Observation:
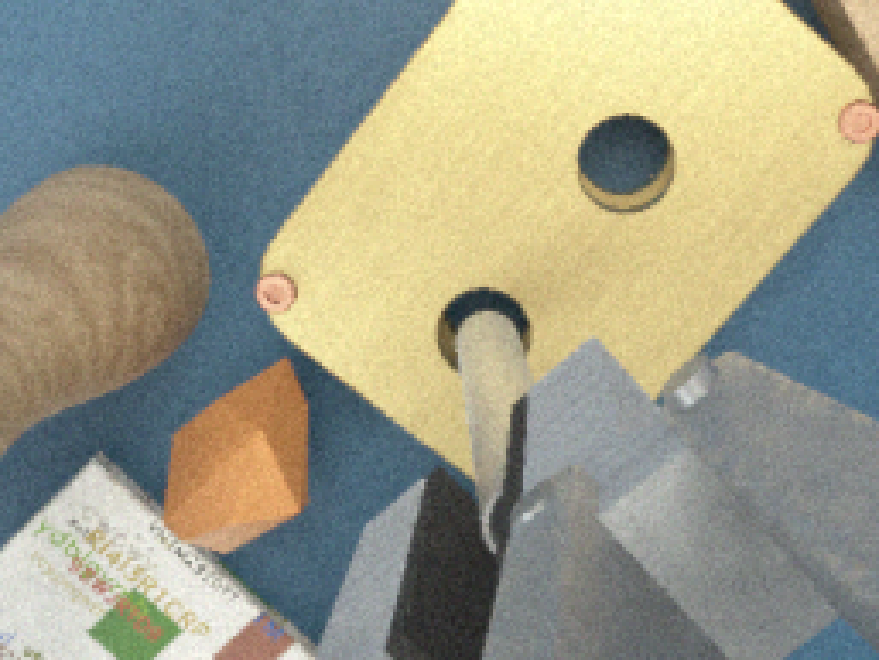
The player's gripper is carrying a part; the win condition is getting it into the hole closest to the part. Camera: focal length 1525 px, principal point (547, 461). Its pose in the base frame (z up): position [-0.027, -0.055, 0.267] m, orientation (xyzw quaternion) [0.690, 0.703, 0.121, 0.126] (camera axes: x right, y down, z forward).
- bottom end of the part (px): (487, 342)
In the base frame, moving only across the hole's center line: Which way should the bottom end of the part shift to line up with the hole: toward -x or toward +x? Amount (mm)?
2 mm +x
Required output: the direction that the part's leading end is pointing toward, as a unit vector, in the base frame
[0.05, -0.10, -0.99]
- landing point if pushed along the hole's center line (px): (491, 324)
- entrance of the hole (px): (483, 334)
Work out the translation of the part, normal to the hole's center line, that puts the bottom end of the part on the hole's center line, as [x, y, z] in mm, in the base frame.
[1.8, -1.1, 0.0]
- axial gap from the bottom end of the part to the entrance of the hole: 11 mm
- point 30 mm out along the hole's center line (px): (473, 390)
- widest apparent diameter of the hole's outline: 96 px
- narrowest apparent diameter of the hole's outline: 92 px
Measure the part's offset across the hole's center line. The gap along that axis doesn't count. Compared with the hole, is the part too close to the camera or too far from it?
Too close
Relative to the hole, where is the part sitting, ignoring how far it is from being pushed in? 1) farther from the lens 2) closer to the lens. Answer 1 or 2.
2
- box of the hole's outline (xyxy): [435, 287, 531, 380]
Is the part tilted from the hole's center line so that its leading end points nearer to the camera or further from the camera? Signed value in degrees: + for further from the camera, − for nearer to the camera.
4
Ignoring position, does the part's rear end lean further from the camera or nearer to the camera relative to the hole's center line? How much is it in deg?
4° nearer
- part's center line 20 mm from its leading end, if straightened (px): (481, 380)
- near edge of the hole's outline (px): (492, 288)
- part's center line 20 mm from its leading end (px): (495, 373)
